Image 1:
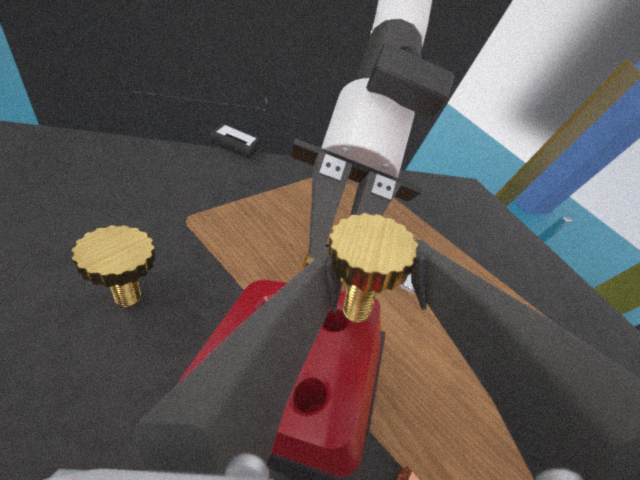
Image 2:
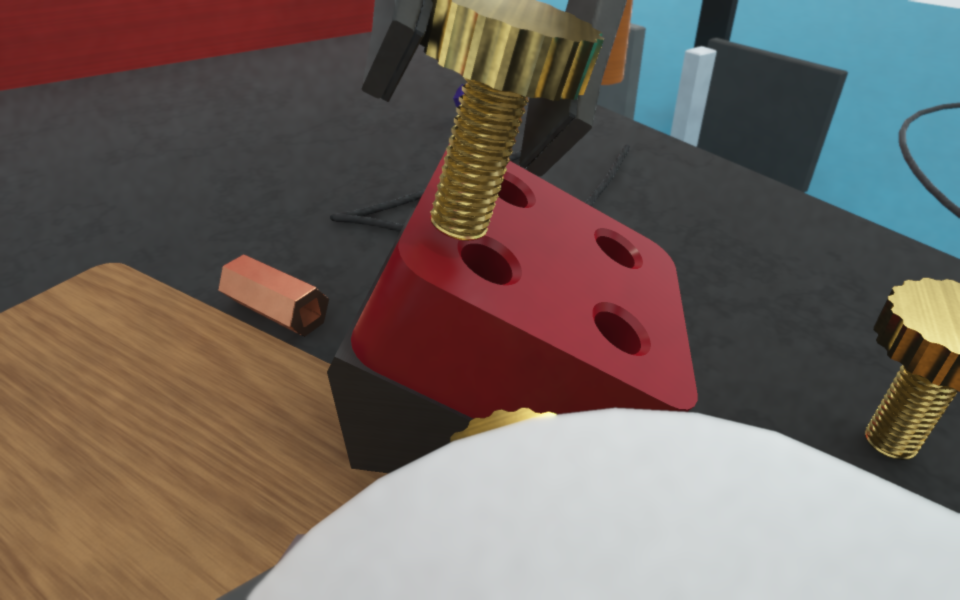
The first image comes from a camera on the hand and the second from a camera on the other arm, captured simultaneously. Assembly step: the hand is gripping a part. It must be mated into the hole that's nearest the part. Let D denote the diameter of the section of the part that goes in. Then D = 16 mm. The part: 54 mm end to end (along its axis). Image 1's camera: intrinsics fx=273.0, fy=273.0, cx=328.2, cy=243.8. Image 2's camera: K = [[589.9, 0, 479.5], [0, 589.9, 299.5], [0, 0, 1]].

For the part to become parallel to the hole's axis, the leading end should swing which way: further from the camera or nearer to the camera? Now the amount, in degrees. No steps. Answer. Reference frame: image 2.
1° further

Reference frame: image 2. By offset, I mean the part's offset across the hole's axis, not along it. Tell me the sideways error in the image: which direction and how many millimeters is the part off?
Left, 12 mm

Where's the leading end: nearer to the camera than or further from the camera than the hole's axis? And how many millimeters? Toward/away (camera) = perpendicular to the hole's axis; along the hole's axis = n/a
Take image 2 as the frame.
4 mm nearer

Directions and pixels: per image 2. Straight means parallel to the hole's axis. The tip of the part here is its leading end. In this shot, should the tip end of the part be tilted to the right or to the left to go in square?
It should be tilted to the left.

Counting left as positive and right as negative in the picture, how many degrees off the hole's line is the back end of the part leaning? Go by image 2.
13°
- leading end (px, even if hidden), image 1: [356, 310]
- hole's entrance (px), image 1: [335, 317]
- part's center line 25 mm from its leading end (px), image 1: [363, 283]
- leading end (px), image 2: [458, 225]
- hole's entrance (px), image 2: [490, 258]
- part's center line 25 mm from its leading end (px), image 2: [482, 138]
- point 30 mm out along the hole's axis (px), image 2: [545, 174]
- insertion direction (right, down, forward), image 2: [-0.45, 0.66, 0.60]
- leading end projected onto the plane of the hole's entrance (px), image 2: [448, 242]
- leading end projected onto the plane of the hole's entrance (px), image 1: [357, 317]

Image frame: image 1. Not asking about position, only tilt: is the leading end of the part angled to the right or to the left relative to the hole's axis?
left

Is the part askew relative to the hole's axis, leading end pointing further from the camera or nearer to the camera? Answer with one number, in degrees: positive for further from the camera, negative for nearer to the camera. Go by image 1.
7

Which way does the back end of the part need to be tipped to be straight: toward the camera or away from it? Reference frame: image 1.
The back end needs to be tipped away from the camera.
